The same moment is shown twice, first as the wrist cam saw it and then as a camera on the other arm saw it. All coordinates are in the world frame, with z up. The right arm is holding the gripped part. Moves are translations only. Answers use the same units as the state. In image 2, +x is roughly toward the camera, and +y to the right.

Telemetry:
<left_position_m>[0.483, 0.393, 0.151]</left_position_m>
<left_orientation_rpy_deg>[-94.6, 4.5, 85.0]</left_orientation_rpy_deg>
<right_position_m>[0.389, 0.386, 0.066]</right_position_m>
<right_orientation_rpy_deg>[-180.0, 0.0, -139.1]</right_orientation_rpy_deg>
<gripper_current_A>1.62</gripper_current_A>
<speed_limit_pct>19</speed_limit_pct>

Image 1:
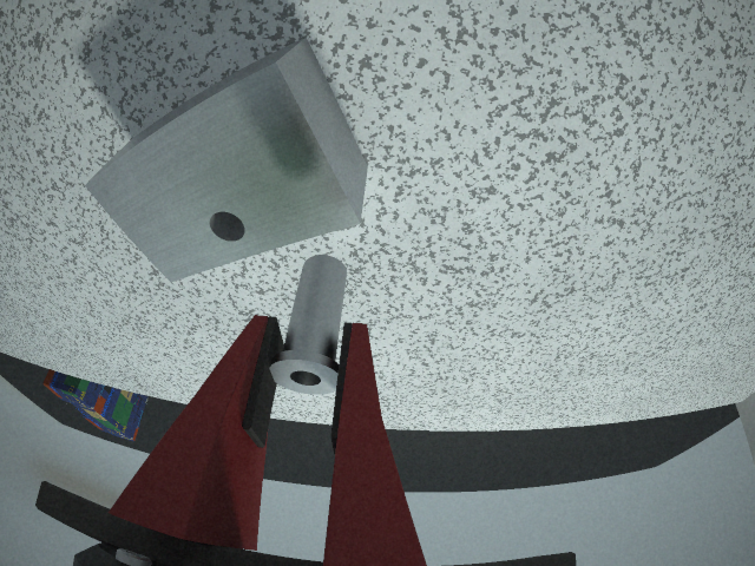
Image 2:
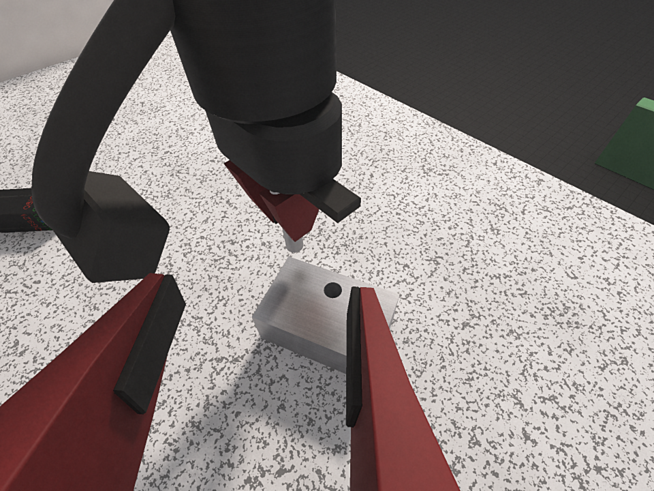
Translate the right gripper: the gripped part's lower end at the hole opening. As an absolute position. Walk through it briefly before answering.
Now at [0.389, 0.386, 0.066]
Move by [0.023, 0.022, -0.017]
x: 0.389 + 0.023 = 0.412
y: 0.386 + 0.022 = 0.408
z: 0.066 - 0.017 = 0.049
Answer: [0.412, 0.408, 0.049]
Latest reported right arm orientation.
[-180.0, 0.0, -139.1]
